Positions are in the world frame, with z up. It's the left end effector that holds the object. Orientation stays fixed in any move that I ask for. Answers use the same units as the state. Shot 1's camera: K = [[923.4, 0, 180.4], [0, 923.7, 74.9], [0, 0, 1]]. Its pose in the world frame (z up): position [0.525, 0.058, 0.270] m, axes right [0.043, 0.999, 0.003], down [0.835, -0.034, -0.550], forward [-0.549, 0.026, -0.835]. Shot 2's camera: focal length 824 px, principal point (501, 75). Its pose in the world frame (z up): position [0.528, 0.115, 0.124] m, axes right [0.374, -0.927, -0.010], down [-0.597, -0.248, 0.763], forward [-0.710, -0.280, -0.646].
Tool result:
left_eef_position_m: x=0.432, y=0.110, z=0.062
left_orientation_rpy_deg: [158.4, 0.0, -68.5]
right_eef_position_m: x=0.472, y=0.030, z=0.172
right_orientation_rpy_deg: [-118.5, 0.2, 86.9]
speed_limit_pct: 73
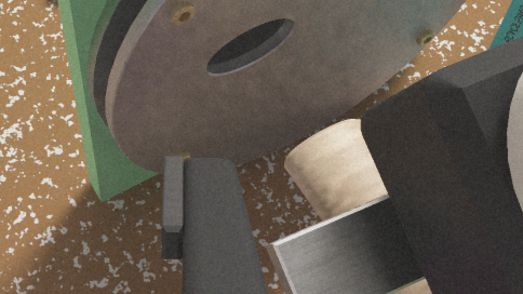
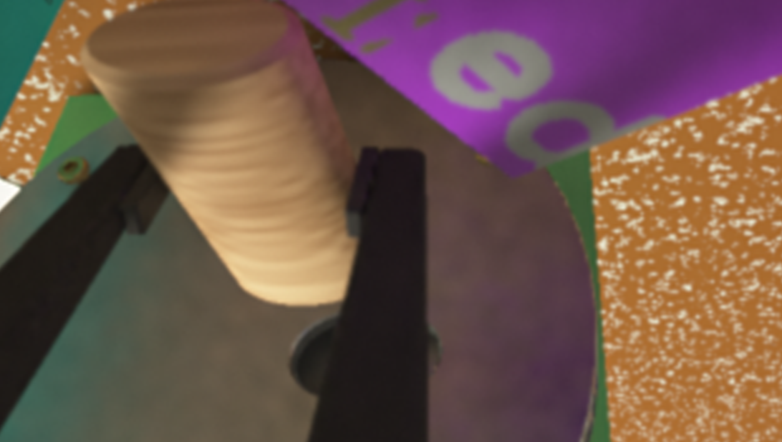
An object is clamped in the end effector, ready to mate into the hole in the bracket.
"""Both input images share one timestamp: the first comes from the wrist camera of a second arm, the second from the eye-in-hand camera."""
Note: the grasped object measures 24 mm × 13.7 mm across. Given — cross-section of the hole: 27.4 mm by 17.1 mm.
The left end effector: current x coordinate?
0.432

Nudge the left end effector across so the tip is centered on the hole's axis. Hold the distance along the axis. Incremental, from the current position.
x=0.000, y=0.000, z=0.001
